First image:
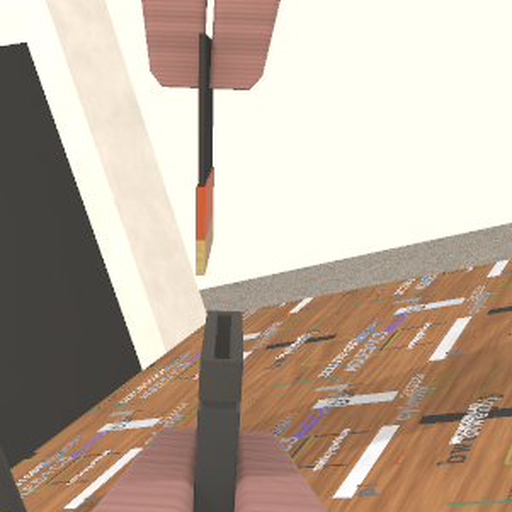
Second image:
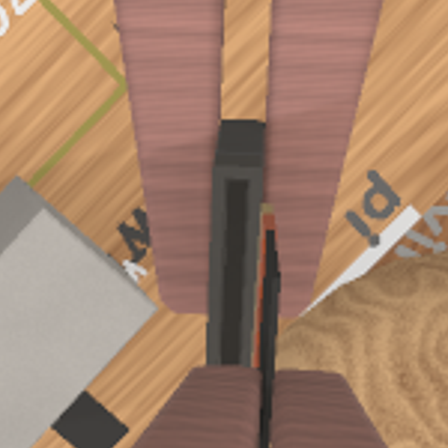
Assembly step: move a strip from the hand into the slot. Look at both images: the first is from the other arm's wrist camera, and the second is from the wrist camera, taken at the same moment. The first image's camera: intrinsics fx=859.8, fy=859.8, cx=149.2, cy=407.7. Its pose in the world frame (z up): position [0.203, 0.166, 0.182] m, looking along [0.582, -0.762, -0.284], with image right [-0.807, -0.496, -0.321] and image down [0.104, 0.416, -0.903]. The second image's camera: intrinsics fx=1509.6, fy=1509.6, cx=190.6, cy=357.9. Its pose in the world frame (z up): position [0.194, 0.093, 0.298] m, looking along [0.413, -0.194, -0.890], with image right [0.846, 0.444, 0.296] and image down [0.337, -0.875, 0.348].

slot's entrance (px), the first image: (223, 333)
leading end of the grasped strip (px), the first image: (205, 255)
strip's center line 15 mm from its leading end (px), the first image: (206, 134)
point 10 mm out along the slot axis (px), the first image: (227, 258)
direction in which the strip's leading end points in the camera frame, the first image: [0.01, 0.93, 0.36]
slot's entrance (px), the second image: (232, 294)
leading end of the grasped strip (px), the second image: (259, 320)
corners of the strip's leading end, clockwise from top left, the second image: (261, 203), (272, 204), (257, 430), (246, 430)
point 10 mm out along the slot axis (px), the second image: (229, 326)
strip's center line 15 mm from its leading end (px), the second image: (263, 370)
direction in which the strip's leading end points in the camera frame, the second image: [0.02, -0.33, 0.95]
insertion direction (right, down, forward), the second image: [0.05, -0.36, 0.93]
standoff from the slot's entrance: 10 mm
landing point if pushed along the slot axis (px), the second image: (260, 287)
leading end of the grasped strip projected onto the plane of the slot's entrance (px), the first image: (201, 334)
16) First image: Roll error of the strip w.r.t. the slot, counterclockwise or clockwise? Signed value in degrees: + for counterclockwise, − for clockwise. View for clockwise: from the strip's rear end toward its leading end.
-1
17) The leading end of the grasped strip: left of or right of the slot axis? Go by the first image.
left
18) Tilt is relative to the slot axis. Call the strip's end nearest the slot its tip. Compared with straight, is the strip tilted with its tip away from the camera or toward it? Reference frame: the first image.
It's tilted with its tip away from the camera.
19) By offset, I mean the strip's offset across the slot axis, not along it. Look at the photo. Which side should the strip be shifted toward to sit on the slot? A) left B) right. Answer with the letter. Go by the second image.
A
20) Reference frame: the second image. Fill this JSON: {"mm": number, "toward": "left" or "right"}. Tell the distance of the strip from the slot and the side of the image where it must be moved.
{"mm": 3, "toward": "left"}
